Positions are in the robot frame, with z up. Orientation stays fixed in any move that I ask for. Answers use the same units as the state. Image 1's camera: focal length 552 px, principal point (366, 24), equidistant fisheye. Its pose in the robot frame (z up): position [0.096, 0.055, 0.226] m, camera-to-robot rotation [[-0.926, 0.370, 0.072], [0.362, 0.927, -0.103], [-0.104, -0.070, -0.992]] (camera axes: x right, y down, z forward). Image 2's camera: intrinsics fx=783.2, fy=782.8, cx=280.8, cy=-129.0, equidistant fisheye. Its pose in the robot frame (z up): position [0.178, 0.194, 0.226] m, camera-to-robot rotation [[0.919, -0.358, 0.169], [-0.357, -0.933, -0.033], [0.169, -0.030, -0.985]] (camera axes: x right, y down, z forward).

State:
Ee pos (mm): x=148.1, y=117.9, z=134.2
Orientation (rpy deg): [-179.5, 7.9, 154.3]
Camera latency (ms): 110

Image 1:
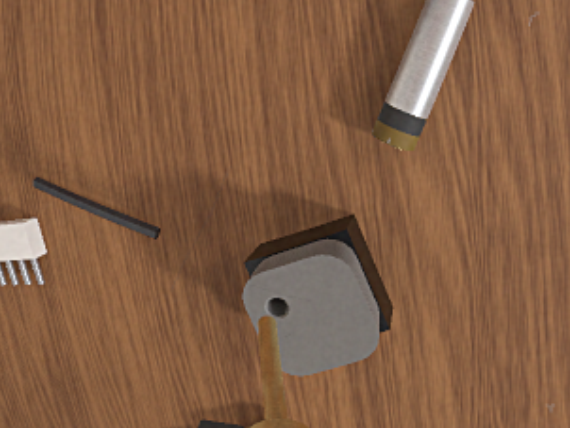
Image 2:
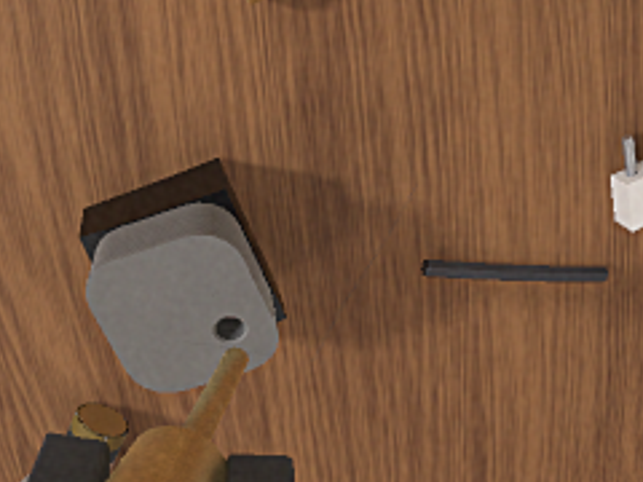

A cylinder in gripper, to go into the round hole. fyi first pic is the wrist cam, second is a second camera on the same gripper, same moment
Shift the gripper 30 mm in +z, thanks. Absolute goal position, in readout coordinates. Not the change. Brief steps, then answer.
Now at x=148.1, y=117.9, z=134.2
Move by x=0.0, y=0.0, z=30.0
x: 148.1 + 0.0 = 148.1
y: 117.9 + 0.0 = 117.9
z: 134.2 + 30.0 = 164.2
So: x=148.1, y=117.9, z=164.2
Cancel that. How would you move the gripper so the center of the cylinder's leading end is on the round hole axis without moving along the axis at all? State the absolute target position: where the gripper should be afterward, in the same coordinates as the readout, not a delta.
x=147.4, y=118.1, z=134.1
